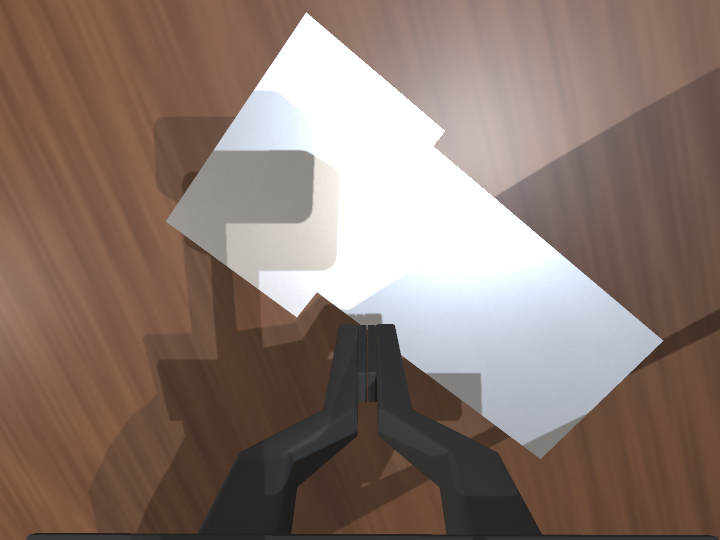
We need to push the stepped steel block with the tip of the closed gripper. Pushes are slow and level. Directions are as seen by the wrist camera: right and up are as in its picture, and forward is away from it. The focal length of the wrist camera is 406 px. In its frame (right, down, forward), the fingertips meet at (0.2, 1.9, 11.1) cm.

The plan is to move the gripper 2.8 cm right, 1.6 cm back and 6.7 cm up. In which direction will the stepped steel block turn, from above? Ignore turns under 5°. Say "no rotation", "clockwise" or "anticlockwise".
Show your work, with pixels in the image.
The push goes from (367, 338) to (486, 66).
In the image, it goes mostly up.
The center of mass is at (402, 245). Projected to the push's height, it's at (406, 253).
The push's line passes through the center of mass.
Pushing up, through the center of mass, slides it with almost no turn.
Answer: no rotation
